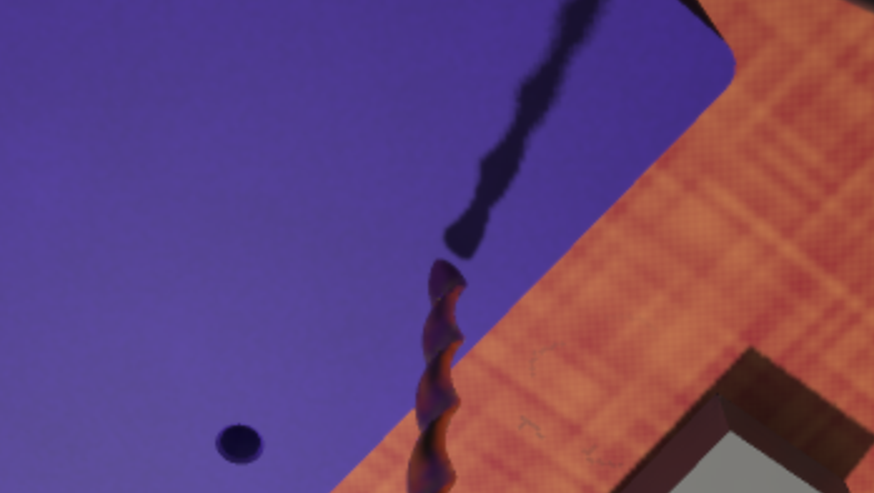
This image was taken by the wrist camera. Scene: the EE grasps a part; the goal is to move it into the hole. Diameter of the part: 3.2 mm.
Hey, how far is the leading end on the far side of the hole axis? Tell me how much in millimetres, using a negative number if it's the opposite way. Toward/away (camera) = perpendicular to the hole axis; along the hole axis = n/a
-20.9
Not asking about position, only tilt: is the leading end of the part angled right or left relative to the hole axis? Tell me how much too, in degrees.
1° right
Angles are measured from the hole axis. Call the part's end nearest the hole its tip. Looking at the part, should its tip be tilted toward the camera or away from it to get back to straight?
away
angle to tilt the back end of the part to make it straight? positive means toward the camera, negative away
+4°
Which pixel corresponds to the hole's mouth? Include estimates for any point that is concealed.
(239, 444)
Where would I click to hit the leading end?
(449, 271)
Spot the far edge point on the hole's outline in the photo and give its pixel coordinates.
(237, 460)
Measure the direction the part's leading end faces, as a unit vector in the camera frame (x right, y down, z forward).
[0.00, -0.44, 0.90]
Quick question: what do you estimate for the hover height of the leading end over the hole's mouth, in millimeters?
1.8
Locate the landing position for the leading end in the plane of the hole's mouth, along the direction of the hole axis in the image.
(449, 262)
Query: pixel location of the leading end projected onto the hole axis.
(236, 455)
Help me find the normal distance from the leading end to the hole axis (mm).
25.7
